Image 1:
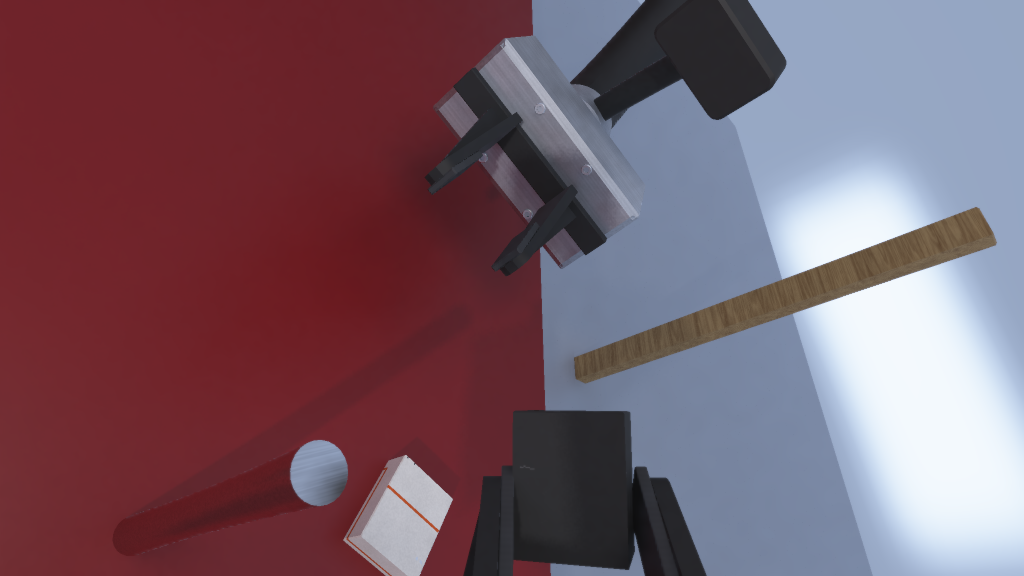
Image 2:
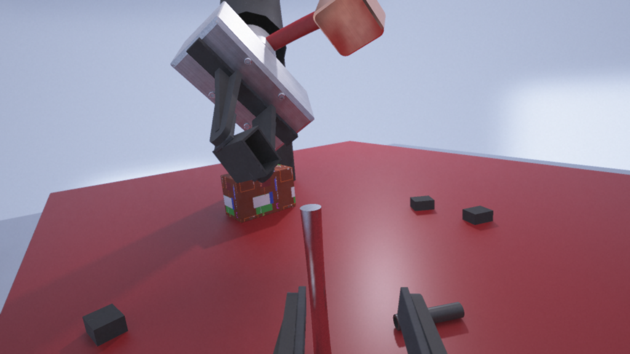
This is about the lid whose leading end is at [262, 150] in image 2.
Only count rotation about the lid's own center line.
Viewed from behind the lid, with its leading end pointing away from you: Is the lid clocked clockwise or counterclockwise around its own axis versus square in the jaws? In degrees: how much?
counterclockwise, 16°
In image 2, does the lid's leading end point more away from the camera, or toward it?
toward
